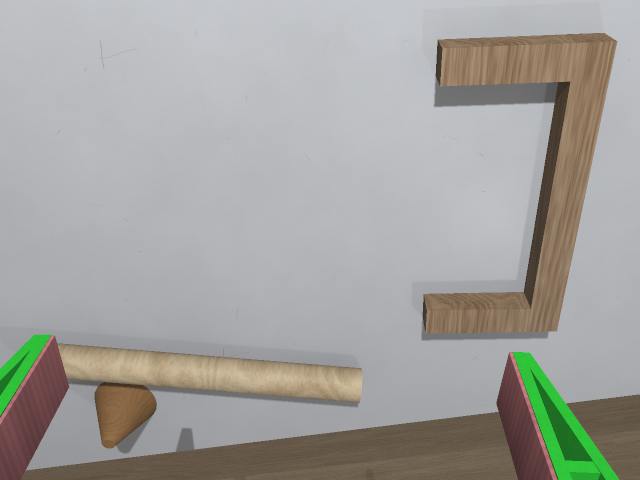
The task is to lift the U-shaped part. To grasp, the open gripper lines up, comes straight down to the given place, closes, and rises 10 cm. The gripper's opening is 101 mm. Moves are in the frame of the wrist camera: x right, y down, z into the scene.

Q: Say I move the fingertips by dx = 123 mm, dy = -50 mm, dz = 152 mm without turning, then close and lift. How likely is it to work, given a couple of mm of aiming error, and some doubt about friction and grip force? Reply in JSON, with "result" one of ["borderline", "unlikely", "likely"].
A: {"result": "likely"}

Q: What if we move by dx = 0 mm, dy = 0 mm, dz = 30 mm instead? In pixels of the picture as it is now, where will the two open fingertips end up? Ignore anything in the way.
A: (108, 339) and (469, 353)
